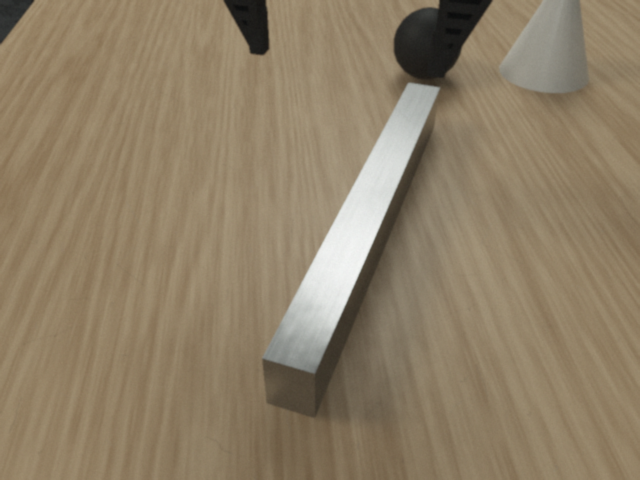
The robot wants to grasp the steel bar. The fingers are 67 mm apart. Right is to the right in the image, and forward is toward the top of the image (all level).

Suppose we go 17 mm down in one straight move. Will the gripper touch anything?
No.
